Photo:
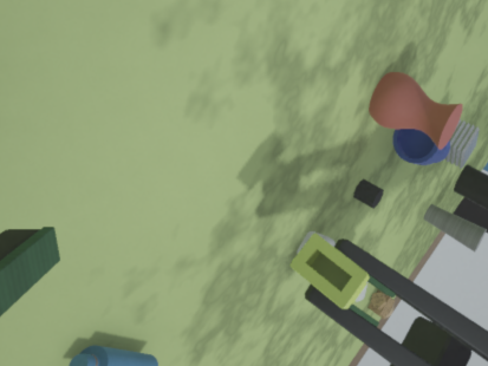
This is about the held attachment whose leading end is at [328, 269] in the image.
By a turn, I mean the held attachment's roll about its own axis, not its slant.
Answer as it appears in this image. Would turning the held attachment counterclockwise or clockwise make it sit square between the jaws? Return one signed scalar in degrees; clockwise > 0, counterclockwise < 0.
-5.2
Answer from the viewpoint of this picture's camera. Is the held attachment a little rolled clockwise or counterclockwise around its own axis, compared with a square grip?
clockwise
